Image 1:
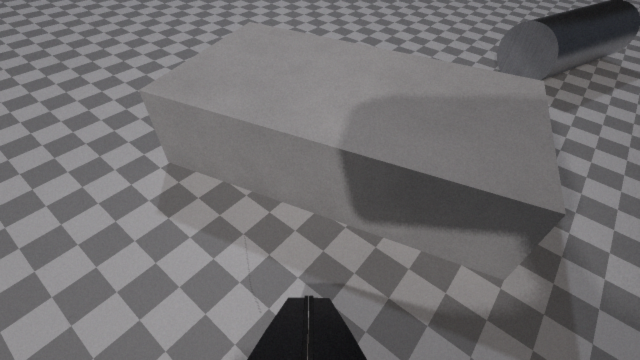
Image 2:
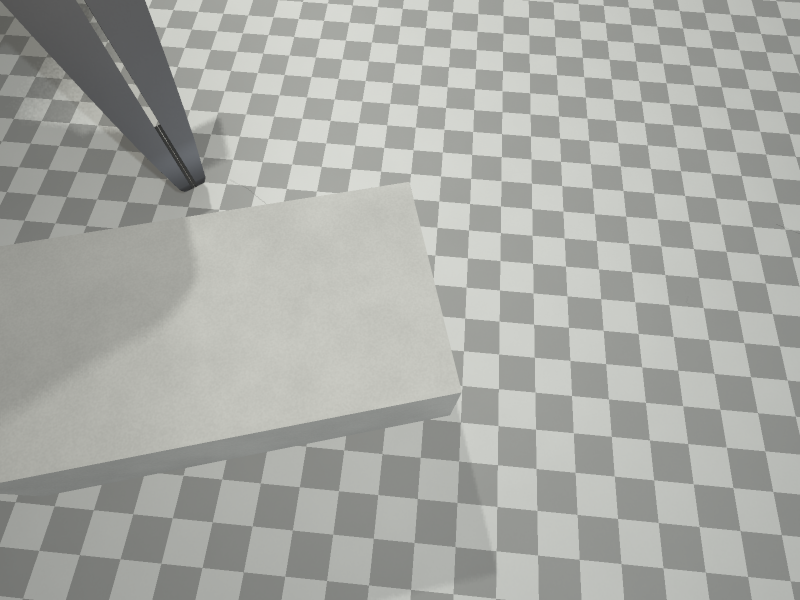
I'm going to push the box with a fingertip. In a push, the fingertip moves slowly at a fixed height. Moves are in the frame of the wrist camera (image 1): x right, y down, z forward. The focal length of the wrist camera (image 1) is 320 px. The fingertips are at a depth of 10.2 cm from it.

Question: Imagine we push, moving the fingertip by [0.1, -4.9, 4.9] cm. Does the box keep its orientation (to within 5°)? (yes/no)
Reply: no

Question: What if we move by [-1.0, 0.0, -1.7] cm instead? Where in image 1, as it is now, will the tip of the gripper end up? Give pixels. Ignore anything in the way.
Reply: [269, 334]

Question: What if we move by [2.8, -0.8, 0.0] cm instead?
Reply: [396, 281]

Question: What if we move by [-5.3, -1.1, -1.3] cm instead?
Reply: [113, 285]
